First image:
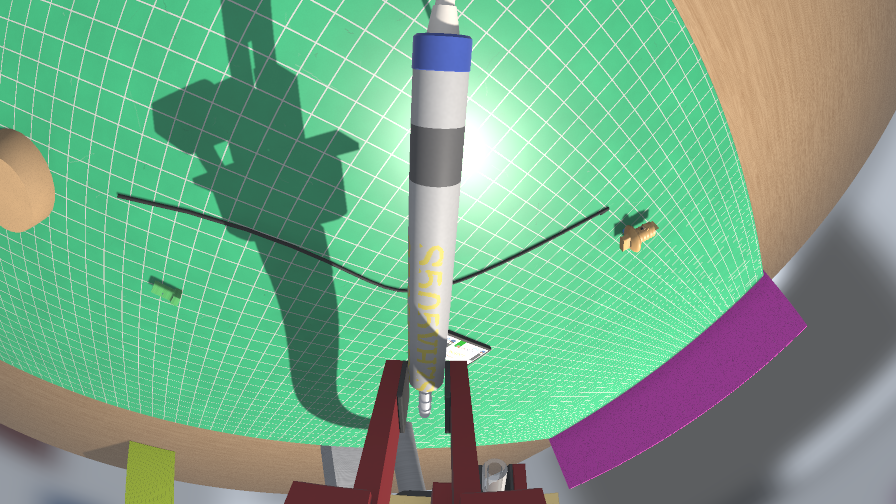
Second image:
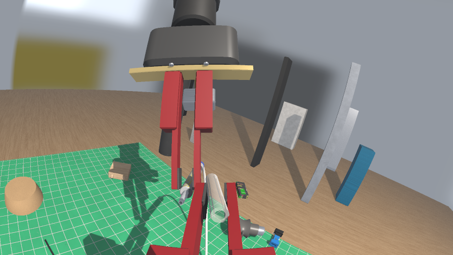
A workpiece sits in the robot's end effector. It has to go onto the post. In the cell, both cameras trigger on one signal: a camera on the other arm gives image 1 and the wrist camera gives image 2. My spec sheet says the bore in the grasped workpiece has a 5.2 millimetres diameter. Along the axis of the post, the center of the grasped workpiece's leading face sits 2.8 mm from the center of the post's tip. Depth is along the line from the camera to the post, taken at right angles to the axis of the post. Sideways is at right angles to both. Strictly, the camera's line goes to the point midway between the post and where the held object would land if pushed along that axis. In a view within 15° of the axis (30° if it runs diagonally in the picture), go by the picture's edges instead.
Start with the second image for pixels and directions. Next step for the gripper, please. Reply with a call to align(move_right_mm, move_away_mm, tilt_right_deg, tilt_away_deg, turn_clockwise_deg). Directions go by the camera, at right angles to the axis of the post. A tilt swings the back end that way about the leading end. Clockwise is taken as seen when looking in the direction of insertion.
align(-14.7, 28.8, -8, 2, 0)
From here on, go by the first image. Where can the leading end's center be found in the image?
[494, 468]
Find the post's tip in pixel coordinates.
[424, 413]
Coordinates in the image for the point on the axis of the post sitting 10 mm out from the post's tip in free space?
[424, 427]
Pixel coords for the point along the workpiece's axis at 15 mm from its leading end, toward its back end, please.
[493, 484]
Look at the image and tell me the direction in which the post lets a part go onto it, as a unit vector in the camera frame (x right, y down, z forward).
[0.06, -0.87, -0.49]
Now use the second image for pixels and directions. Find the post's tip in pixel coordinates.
[180, 202]
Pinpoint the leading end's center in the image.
[211, 178]
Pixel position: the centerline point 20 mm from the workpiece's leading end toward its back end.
[214, 190]
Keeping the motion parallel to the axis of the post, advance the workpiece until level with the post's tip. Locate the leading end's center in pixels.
[211, 177]
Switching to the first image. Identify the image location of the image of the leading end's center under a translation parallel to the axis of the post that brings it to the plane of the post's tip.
[496, 465]
